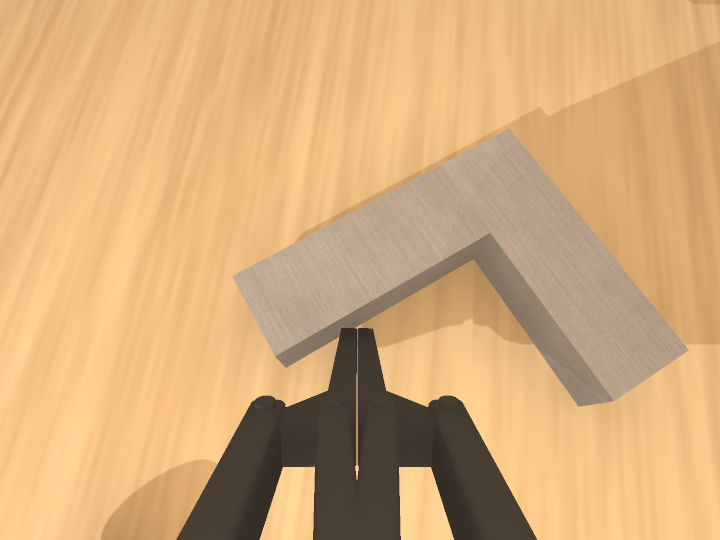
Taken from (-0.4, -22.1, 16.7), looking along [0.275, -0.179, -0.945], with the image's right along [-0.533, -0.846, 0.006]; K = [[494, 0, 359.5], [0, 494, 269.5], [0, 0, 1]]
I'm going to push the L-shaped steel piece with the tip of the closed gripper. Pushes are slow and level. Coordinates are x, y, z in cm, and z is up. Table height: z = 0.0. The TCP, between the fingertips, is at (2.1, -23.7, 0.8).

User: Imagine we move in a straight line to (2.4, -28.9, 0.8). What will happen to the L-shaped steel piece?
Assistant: It slides along with almost no turn.

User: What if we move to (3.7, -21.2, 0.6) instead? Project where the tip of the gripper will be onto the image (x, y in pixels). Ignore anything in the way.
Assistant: (267, 346)
